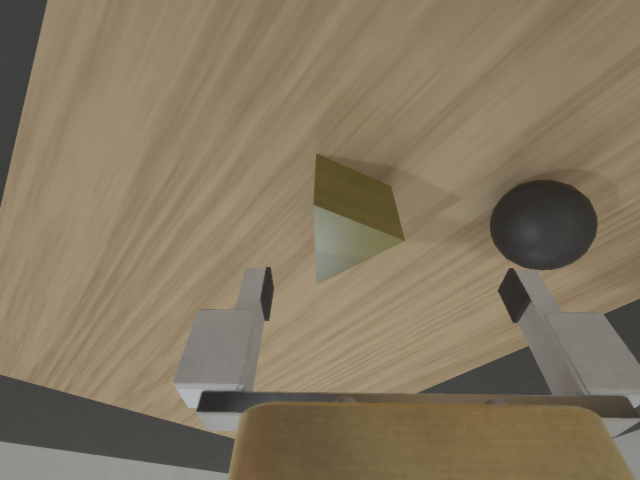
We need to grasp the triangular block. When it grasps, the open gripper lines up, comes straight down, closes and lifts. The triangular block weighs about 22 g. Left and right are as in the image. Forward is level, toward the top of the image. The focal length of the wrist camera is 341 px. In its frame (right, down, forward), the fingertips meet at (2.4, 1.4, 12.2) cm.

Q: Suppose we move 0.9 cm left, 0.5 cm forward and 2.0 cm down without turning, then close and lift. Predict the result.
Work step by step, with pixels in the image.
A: Open fingertips: (255, 230) and (465, 230)
Their height above the table: 2.7 cm
Way in: clear.
The fingers overlap it by 0.9 cm from their tips.
Width at the pads: 3.2 cm
Once gripped, the pads press on it head-on.
Weight: about 22 g
Center of mass: (342, 216), 0.5 cm horizontally from the middle of where it's gripped
The pads can hold that.
Answer: It's held firmly, and lifts cleanly.

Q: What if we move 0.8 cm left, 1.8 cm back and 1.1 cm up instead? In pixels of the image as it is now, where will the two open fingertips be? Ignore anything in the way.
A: (251, 332) and (473, 334)

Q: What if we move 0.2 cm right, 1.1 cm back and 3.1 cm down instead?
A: (286, 241) and (470, 242)

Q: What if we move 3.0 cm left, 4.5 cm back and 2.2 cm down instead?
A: (226, 303) and (391, 304)
